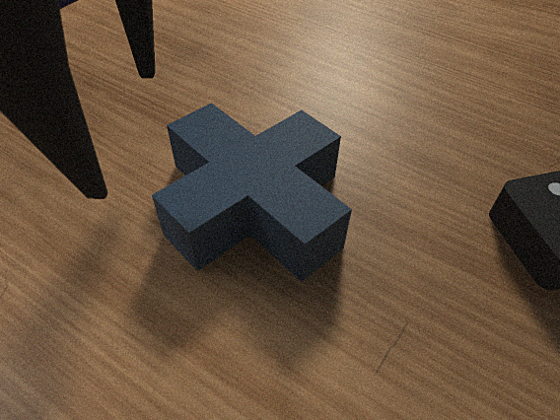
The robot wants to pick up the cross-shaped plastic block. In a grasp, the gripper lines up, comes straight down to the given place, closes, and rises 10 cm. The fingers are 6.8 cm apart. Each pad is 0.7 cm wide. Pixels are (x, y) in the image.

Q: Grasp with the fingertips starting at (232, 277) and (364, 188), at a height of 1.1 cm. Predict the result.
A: It's held firmly, and lifts cleanly.
